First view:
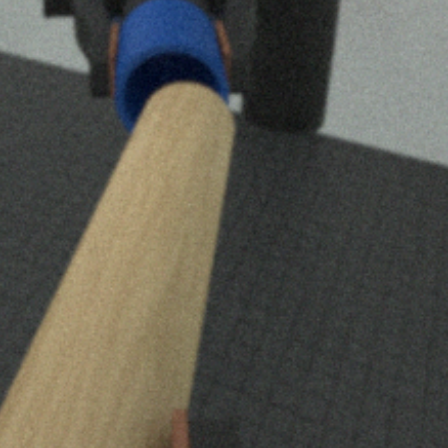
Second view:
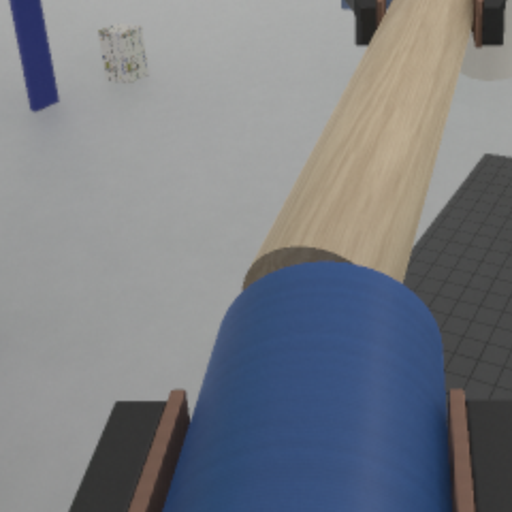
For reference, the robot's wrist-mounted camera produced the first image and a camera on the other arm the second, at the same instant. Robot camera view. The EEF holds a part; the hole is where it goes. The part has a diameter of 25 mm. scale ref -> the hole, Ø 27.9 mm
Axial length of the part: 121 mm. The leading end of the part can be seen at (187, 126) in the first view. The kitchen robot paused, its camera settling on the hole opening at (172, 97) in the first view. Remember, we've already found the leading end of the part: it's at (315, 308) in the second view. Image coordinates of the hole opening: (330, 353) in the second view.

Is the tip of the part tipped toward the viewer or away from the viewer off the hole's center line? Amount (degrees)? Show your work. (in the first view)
Tip at (187, 126)
50 mm back along its center line: (154, 229)
If it were straight, that would be at (202, 243)
The difference has a component of 15.6 px toward the viewer
At about 4.2 px/mm, that's 15.6 / 4.2 = 3.7 mm
Its rear end leans asin(3.7 / 50) = 4° that way, so its tip points away from the viewer
So: 4 degrees away

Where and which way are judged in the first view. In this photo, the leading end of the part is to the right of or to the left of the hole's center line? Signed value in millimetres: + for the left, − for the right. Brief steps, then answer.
Tip at (187, 126), hole at (172, 97)
Gap along the axis ≈ 12.2 mm
Pushed straight in, it lands at (184, 106)
Its miss has a component of 11.7 px to the right
Scale that way ≈ 3.51 px/mm
Offset = 11.7 / 3.51 = 3.3 mm
So: -3.3

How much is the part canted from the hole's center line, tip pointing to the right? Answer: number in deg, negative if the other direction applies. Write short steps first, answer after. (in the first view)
Tip at (187, 126)
50 mm back along its center line: (154, 229)
If it were straight, that would be at (202, 243)
The difference has a component of 46.0 px to the left
At about 4.92 px/mm, that's 46.0 / 4.92 = 9.3 mm
Its rear end leans asin(9.3 / 50) = 11° that way, so its tip points to the right
So: 11

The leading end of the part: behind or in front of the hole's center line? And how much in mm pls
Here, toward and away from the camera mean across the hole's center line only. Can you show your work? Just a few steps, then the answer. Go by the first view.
The first view: tip at (187, 126), hole at (172, 97)
The second view: tip at (315, 308), hole at (330, 353)
Let g be the gap along the axis, d the offset away from the first view's camera, and s the offset to the right in the first view
s ≈ 3.3 mm
In the first view it looks 8.1 mm out along the axis: 0.43 g + 0.9 d - 0.02 s = 8.1
In the second view it looks 6.4 mm out along the axis: 0.71 g - 0.7 d - 0.03 s = 6.4
Solving: g = 12.3 mm, d = 3.2 mm
So: 3.2 mm behind
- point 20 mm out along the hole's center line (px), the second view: (341, 261)
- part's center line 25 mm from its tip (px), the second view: (354, 208)
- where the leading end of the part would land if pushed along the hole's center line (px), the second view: (306, 368)

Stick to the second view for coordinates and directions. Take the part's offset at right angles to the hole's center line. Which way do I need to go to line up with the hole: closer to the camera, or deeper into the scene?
Closer to the camera.
